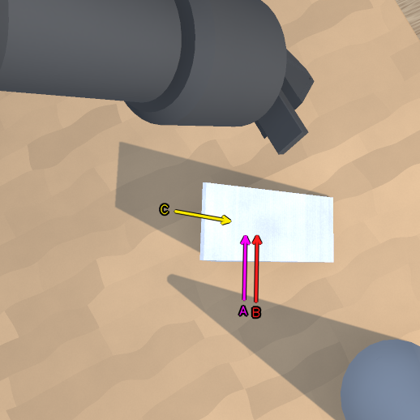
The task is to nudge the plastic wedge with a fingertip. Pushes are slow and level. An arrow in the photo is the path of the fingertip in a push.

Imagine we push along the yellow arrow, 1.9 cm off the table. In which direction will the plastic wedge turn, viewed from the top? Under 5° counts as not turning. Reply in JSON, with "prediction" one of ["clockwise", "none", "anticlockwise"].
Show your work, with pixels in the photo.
The push goes from [175, 211] to [229, 221].
In the photo, it goes mostly right.
The center of mass is at [256, 227].
The push's line passes through the center of mass.
Pushing right, through the center of mass, slides it with almost no turn.
Answer: {"prediction": "none"}
